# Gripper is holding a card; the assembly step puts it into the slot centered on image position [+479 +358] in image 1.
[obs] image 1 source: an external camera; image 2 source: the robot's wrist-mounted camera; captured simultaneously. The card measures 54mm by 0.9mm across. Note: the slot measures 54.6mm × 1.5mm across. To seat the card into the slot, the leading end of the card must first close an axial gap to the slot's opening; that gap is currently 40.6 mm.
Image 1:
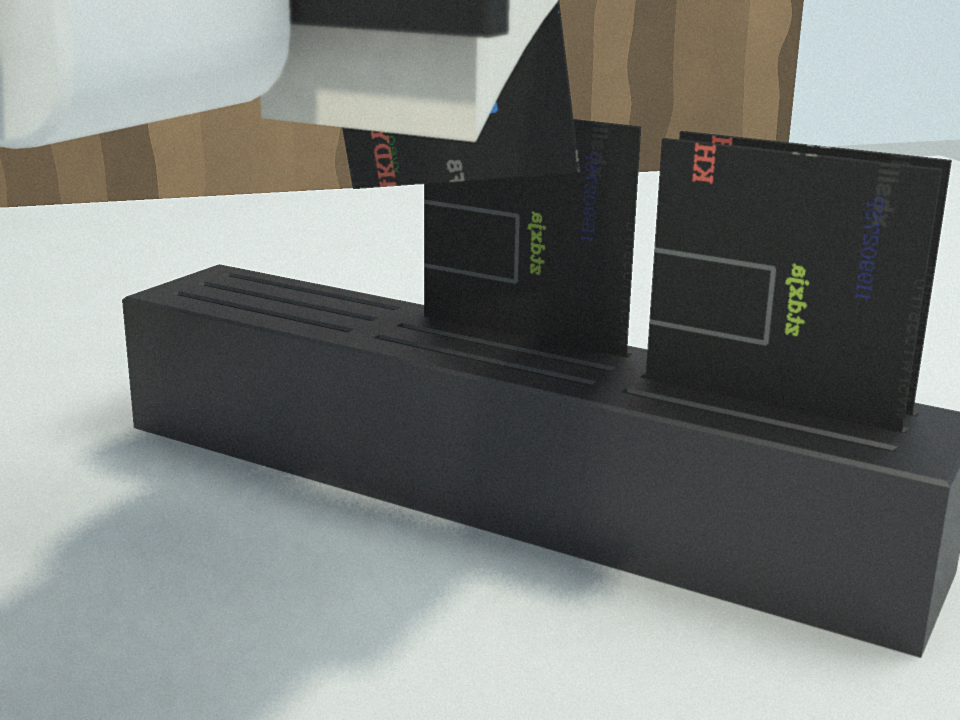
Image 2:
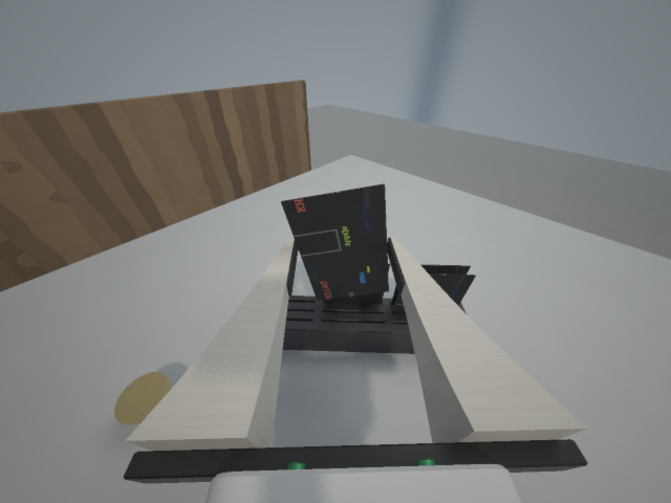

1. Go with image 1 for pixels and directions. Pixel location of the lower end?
[460, 181]

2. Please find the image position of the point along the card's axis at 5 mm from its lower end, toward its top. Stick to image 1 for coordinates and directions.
[457, 157]

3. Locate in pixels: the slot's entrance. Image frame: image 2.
[353, 321]

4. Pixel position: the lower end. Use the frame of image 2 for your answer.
[352, 295]

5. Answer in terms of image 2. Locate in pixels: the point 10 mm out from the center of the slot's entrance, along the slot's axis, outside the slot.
[353, 314]

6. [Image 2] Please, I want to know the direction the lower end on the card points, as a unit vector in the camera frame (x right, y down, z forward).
[0.17, 0.74, 0.66]

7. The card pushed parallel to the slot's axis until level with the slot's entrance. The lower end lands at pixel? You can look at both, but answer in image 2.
[350, 325]

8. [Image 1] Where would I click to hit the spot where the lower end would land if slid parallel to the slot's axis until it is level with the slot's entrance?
[458, 361]

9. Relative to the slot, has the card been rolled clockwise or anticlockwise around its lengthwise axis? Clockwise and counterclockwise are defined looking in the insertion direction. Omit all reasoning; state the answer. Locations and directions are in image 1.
Anticlockwise

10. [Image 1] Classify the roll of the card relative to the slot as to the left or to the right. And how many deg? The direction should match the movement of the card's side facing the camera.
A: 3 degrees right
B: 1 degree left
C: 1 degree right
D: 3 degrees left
A

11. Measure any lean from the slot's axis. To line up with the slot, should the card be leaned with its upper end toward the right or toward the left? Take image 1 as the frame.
Its upper end should be leaned toward the right.

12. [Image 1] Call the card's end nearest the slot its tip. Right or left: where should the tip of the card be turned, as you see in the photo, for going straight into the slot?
left

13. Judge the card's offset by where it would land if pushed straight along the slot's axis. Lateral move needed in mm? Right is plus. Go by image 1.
4.6 mm

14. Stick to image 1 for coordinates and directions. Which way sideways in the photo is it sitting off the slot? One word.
left

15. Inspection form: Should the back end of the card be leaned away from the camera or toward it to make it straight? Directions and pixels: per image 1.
The back end should be leaned 5° toward the camera.

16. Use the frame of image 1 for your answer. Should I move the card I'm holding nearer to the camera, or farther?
I should move it farther.

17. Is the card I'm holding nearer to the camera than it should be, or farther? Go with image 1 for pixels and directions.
It's nearer than it should be.

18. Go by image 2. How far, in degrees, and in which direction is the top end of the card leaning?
10° to the left

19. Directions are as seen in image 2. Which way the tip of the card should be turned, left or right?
It should be turned to the left.
